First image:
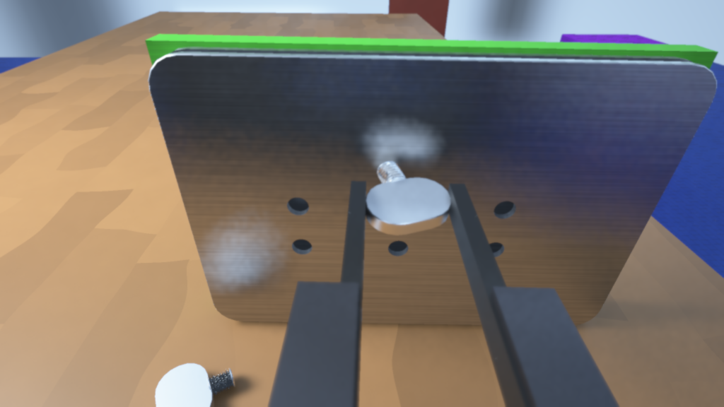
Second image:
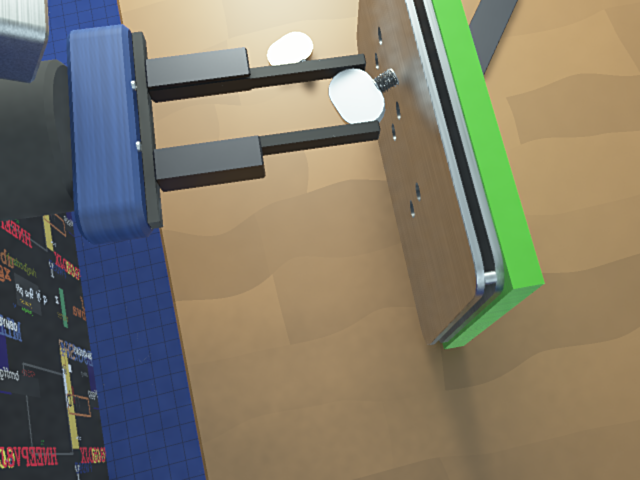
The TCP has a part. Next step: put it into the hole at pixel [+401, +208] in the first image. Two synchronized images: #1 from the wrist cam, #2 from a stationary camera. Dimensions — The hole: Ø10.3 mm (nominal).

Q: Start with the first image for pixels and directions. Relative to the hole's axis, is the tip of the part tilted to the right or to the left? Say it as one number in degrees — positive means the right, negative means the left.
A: -17
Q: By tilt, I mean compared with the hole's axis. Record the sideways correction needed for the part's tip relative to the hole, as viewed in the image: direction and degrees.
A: Right, 17°
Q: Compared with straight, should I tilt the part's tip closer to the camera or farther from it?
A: Farther from the camera.
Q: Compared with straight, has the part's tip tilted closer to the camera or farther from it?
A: Closer to the camera.
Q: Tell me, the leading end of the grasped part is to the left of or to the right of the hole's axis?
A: left
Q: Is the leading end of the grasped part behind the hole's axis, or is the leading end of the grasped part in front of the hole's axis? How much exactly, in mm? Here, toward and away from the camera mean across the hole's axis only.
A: 23.1 mm in front
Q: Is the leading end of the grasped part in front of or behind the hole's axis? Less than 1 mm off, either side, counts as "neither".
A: in front
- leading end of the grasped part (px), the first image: [387, 169]
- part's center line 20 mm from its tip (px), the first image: [405, 199]
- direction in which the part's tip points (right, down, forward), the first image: [-0.32, -0.66, 0.68]
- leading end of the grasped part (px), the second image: [394, 76]
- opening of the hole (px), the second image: [398, 110]
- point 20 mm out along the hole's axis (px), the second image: [362, 116]
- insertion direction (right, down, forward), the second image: [0.98, -0.17, 0.04]
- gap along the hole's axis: 2.4 mm
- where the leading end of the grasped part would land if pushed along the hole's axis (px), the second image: [399, 75]
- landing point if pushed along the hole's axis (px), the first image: [387, 166]
